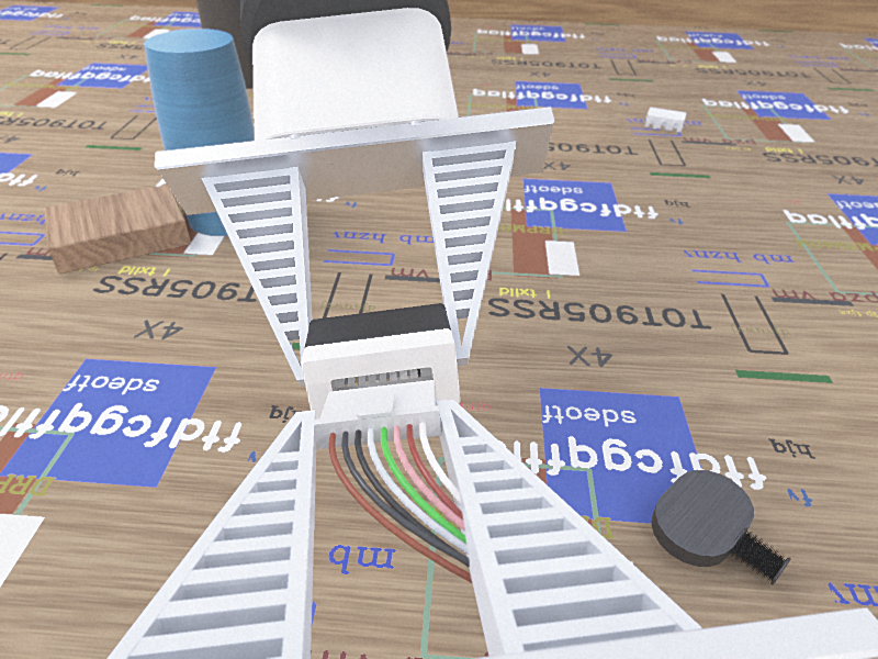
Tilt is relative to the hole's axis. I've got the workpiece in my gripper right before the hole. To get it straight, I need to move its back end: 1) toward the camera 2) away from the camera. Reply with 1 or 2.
2
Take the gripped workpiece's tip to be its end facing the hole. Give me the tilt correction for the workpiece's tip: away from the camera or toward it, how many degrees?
Toward the camera, 4°
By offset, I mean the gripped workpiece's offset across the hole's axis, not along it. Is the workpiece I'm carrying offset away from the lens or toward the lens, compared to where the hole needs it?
It's offset toward the lens.
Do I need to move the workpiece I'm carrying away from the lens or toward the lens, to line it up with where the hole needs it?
I need to move it away from the lens.
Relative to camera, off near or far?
Near
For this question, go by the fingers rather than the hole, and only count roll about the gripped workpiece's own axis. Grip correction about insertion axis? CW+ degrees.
+6°
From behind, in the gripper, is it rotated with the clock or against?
against
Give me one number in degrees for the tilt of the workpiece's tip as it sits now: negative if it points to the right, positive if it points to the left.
-5°
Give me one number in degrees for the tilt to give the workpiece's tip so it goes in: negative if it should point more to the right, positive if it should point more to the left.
+5°
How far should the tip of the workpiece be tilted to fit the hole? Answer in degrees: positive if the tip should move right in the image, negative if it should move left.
-5°
